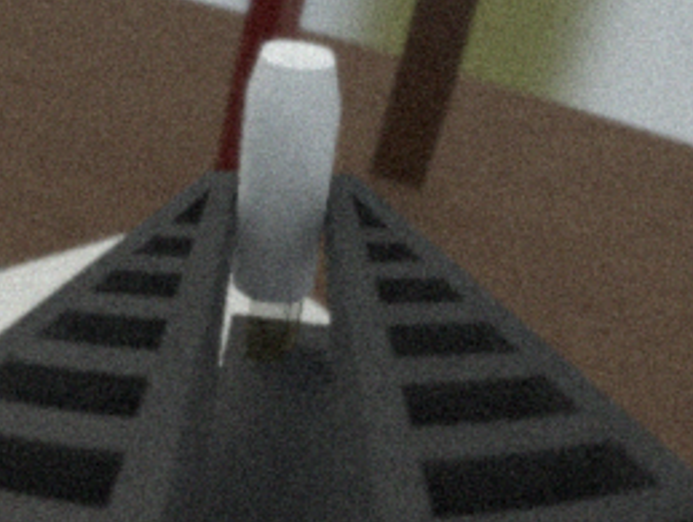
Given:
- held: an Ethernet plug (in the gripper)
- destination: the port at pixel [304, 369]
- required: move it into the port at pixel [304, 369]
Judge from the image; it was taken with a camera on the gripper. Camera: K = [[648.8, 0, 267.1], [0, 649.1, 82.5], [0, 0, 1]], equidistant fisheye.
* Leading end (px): [264, 341]
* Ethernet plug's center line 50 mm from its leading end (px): [296, 69]
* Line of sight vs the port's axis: 48°
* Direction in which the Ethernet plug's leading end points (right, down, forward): [-0.09, 0.95, 0.31]
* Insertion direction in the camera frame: [-0.09, 0.95, 0.29]

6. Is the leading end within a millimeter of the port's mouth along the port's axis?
Yes
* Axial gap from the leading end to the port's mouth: 0.3 mm
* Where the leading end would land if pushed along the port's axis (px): [264, 342]

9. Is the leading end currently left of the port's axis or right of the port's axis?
Left

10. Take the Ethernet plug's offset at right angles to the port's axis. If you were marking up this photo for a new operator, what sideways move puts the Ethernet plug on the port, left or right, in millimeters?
Right, 7.6 mm

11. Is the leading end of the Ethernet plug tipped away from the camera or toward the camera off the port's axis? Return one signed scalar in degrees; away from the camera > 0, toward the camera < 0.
1

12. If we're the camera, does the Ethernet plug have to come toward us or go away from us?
toward us
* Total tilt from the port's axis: 1°
